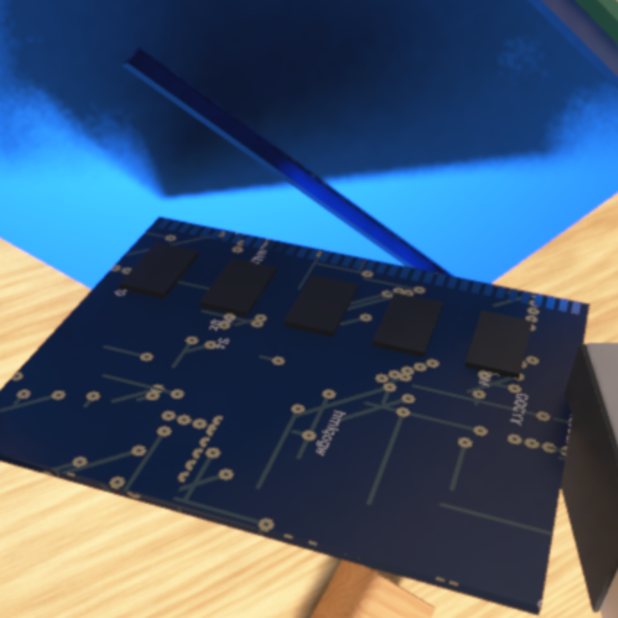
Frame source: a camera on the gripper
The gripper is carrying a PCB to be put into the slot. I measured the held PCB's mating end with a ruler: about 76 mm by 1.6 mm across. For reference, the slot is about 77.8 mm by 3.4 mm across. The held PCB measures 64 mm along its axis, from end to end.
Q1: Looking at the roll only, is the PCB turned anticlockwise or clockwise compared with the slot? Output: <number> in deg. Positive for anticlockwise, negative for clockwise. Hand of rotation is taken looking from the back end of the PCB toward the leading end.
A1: +41.5

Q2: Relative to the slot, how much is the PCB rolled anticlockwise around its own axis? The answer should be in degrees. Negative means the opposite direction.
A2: +41.5

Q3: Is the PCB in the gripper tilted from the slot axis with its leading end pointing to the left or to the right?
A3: right

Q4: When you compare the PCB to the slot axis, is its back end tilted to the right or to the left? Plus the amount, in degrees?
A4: left, 19.1 degrees

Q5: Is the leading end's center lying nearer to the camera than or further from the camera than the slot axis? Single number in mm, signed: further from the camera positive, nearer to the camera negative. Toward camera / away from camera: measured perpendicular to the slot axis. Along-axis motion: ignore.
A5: +4

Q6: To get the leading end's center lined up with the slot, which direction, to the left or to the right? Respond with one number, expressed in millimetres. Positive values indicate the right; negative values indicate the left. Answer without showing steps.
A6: -8

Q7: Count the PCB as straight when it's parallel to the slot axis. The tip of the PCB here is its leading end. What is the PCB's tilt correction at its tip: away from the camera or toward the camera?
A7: The tip needs 12.0° toward the camera.

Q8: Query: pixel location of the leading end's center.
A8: [362, 260]

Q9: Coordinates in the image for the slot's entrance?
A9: [308, 183]

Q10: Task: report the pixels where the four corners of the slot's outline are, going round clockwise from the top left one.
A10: [139, 50], [456, 280], [443, 289], [127, 65]

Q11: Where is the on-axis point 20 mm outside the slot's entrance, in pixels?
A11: [312, 255]

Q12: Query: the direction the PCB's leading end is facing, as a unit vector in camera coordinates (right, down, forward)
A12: [0.33, -0.55, 0.76]

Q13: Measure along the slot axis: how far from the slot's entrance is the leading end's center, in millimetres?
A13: 18 mm

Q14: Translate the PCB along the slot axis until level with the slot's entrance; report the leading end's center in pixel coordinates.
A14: [354, 194]

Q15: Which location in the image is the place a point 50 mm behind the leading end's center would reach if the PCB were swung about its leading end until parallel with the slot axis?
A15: [390, 505]

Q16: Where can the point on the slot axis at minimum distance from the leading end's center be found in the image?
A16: [312, 249]
